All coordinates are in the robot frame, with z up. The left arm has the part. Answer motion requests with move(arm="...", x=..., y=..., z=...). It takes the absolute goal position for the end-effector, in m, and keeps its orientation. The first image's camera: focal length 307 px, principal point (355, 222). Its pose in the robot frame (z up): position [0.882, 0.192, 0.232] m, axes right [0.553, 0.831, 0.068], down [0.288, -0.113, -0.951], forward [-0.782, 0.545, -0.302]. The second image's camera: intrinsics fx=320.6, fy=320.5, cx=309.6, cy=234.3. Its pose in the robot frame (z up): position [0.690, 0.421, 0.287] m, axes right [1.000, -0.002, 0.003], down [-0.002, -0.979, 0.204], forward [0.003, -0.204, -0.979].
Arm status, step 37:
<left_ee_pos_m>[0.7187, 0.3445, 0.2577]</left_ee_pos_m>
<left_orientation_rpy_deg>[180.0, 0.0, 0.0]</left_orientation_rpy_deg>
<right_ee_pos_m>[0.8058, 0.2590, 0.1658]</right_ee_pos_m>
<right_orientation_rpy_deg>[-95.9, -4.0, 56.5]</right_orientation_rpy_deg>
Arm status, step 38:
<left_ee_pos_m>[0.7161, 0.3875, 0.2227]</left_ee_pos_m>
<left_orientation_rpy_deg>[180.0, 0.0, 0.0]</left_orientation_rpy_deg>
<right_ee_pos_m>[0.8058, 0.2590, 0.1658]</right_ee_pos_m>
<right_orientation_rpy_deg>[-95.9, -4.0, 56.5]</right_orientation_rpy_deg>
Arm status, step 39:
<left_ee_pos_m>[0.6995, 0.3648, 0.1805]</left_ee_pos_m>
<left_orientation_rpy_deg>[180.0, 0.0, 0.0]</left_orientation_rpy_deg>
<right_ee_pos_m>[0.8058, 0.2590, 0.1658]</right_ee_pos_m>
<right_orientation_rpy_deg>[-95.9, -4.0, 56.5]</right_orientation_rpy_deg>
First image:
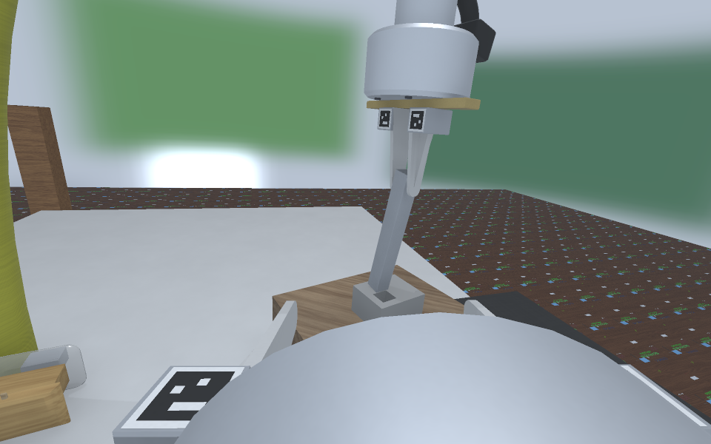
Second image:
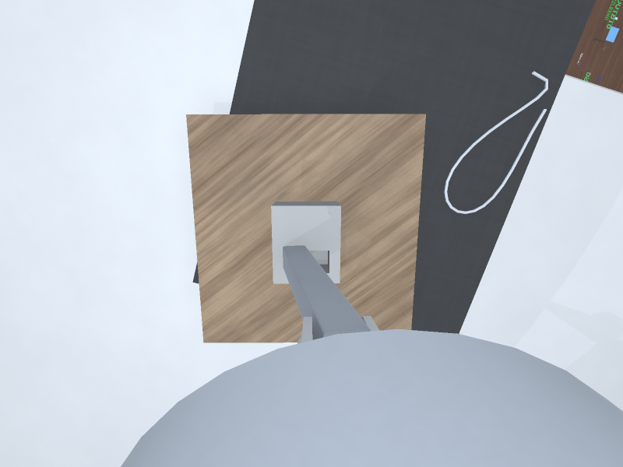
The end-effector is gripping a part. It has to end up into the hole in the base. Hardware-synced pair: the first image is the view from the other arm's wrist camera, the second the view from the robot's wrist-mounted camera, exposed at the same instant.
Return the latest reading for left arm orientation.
[180.0, 0.0, 0.0]

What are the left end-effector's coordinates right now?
[0.6995, 0.3648, 0.1805]

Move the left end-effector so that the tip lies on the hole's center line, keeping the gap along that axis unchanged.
move(arm="left", x=0.7148, y=0.3609, z=0.1805)

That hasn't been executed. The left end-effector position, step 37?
[0.7187, 0.3445, 0.2577]

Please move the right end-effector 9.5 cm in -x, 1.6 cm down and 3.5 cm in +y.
move(arm="right", x=0.7108, y=0.2940, z=0.1498)
